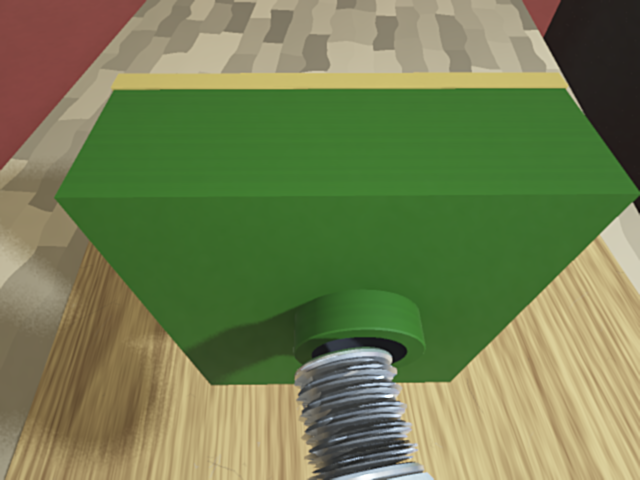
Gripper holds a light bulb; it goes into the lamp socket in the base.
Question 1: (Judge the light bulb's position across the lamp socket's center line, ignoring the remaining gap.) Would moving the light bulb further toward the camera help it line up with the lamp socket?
No
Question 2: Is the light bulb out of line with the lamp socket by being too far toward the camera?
Yes
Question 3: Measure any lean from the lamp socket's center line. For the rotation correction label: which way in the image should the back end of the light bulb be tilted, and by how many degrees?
Left, 9°
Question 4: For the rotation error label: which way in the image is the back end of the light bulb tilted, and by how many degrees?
Right, 9°
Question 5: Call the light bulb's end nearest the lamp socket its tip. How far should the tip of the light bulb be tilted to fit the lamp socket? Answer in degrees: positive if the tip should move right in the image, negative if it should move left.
+9°
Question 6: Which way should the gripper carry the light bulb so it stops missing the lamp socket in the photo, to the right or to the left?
It should carry it to the right.
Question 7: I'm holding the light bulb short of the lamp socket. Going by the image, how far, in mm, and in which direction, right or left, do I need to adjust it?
5 mm, right
